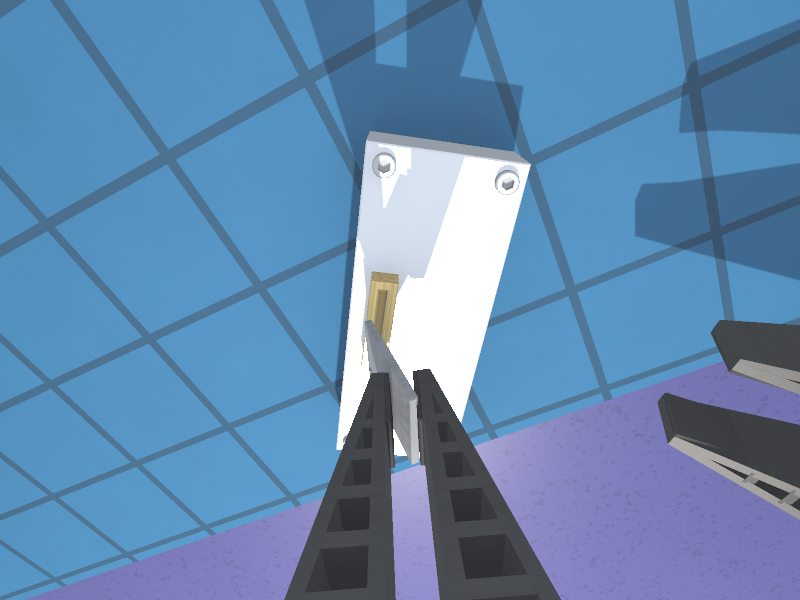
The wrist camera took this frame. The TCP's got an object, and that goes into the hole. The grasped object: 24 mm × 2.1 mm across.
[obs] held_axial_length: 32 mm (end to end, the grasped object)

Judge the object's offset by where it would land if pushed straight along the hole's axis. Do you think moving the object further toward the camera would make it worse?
No

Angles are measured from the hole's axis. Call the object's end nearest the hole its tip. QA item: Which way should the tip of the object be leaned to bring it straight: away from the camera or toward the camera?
The tip should be leaned 4° away from the camera.

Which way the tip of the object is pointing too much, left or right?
It points too much to the left.

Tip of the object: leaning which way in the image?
Left

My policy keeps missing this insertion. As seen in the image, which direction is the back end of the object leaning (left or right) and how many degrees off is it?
Right, 23 degrees

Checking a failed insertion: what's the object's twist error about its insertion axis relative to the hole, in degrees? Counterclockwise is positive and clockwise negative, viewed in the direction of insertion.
11°

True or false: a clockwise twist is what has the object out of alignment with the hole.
False

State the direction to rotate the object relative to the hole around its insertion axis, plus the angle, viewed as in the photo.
clockwise, 11°

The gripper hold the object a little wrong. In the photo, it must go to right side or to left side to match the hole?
Right side

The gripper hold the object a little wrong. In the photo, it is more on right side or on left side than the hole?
Left side
